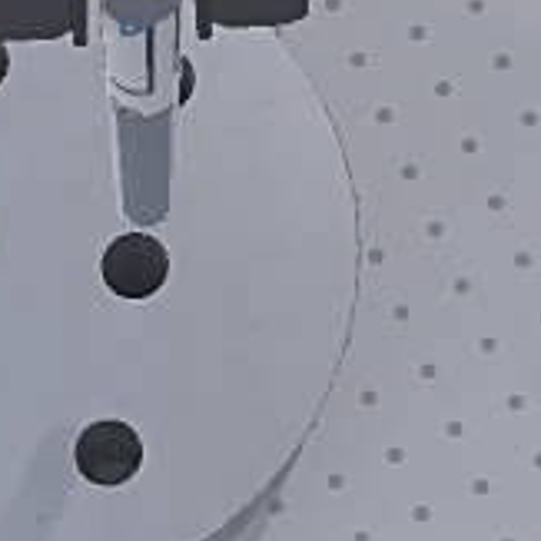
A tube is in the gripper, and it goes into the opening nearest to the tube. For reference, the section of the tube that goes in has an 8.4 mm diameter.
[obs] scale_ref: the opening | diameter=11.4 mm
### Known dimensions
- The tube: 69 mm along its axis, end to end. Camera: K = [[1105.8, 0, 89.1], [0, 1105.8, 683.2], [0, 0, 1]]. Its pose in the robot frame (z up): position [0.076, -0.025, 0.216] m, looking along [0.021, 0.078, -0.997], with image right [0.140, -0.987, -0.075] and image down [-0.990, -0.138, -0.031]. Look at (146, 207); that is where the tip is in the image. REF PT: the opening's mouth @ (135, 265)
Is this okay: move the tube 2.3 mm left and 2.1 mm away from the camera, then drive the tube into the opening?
Yes. It's already straight, so go ahead.
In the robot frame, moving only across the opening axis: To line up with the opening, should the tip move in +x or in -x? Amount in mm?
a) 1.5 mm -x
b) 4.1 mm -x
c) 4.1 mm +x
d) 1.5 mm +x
d
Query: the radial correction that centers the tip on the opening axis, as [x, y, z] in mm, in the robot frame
[1.5, 2.7, 0.0]
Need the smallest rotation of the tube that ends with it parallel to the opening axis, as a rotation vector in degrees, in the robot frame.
[-1, 2, 0]
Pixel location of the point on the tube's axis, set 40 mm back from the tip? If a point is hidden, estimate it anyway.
(142, 48)
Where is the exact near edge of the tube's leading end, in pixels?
(147, 232)
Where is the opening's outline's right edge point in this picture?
(168, 262)
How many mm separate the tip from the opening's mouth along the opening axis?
25.4 mm
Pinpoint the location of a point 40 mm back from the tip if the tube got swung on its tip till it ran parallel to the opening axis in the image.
(137, 38)
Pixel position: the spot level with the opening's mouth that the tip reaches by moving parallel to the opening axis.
(149, 276)
